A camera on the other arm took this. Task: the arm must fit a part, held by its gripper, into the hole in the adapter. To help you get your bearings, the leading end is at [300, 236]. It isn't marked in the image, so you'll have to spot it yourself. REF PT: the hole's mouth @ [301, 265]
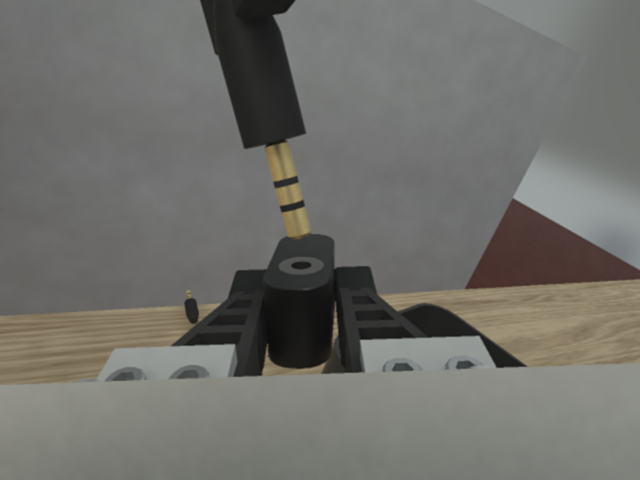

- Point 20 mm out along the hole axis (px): [297, 160]
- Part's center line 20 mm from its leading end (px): [263, 97]
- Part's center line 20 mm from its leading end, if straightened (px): [295, 92]
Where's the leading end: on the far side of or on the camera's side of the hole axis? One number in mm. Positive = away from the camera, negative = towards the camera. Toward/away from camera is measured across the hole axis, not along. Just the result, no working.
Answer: -17.6
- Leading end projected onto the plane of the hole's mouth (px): [303, 310]
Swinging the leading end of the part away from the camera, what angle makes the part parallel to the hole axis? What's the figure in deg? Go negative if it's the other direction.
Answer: 9
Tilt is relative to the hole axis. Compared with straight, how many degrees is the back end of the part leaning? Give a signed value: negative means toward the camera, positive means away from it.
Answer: +9°
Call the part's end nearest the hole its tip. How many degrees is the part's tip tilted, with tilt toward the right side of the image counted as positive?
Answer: 13°
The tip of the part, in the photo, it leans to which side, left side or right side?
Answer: right
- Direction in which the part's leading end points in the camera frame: [0.24, 0.95, 0.19]
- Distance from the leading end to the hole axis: 17.6 mm
